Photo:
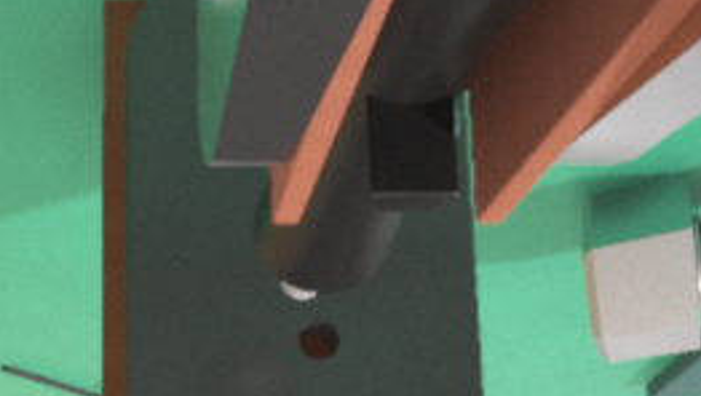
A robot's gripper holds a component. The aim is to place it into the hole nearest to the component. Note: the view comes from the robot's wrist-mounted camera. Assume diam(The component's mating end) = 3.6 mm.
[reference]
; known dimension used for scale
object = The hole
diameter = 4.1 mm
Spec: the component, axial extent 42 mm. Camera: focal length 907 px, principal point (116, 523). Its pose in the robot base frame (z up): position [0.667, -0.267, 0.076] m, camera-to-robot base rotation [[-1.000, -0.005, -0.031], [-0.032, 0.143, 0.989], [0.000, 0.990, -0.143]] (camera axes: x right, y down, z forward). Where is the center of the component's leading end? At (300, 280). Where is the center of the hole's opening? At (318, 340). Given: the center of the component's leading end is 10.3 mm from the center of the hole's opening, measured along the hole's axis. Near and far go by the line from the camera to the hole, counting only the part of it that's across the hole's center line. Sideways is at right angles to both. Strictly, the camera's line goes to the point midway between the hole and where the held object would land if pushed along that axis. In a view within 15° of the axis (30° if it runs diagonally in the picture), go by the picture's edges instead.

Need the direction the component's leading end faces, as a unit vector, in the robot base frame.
[-0.06, 1.00, 0.00]

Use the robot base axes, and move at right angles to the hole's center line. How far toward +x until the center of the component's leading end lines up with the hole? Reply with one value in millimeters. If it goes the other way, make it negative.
-4

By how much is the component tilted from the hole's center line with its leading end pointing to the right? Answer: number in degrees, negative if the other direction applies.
1

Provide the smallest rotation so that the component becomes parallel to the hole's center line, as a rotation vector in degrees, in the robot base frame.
[0, 0, -1]

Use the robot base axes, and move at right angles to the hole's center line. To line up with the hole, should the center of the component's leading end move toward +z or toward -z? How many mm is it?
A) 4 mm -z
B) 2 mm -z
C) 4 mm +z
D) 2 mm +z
D

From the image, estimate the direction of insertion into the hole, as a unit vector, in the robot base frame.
[-0.04, 1.00, 0.00]
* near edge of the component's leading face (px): (291, 297)
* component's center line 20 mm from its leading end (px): (352, 156)
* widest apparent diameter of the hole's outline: 42 px
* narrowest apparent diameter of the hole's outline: 39 px
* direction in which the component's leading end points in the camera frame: [0.03, 0.14, 0.99]
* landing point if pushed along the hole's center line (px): (281, 322)
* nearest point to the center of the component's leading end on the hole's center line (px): (343, 299)
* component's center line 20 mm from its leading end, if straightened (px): (358, 156)
